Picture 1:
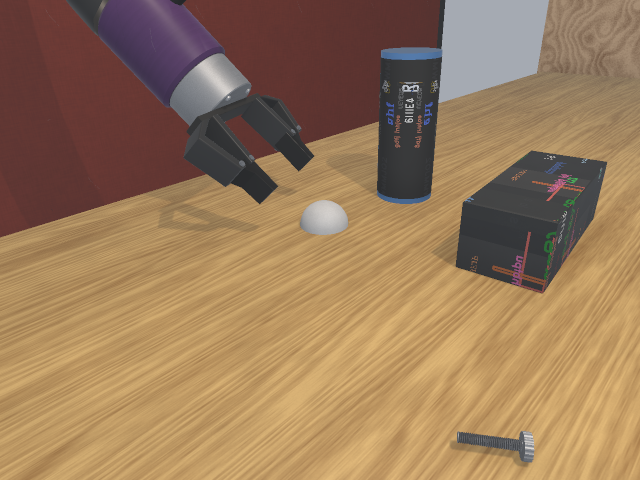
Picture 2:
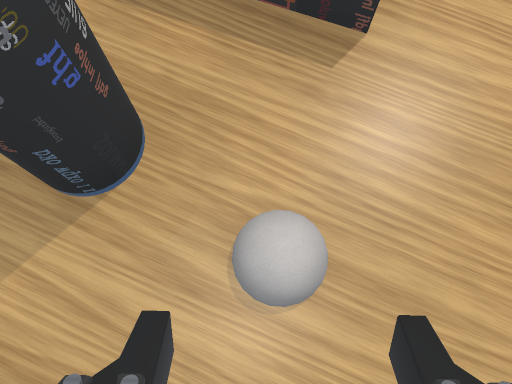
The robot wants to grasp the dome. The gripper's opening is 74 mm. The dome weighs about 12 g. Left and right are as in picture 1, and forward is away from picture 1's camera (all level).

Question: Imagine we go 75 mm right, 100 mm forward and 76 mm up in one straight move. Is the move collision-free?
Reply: Yes.
